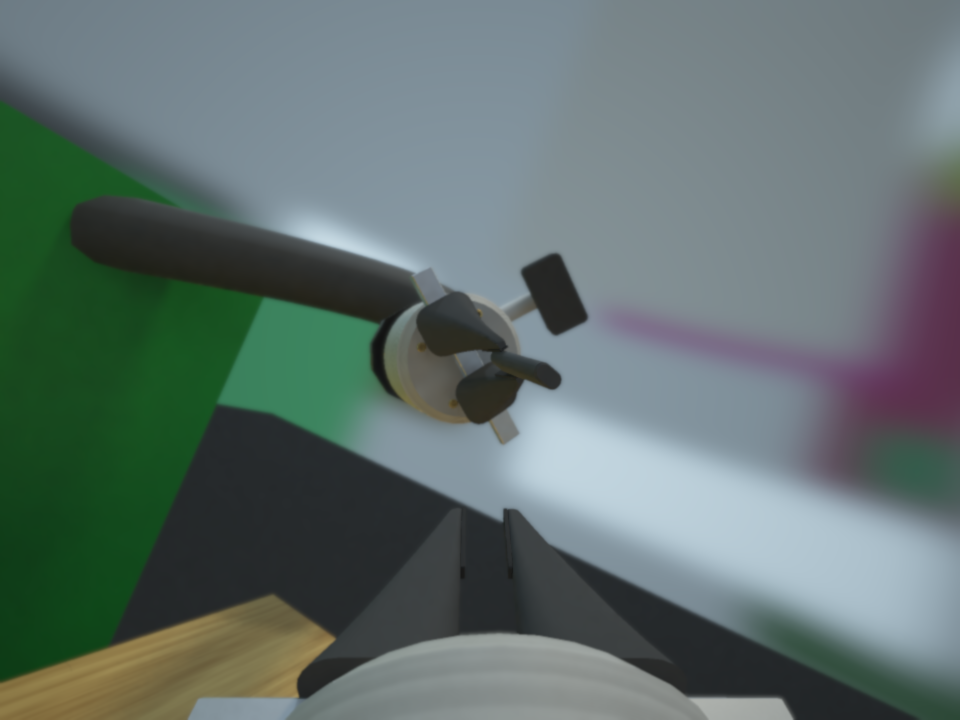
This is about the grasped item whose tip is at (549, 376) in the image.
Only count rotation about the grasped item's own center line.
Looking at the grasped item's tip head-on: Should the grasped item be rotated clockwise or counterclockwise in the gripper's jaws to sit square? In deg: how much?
24 deg clockwise

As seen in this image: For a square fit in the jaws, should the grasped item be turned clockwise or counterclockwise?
clockwise

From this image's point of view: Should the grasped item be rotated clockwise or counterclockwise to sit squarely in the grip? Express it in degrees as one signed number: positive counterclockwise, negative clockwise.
-24

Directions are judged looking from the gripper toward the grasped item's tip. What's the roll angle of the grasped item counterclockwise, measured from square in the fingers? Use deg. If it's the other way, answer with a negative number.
-24

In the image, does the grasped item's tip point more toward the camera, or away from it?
toward
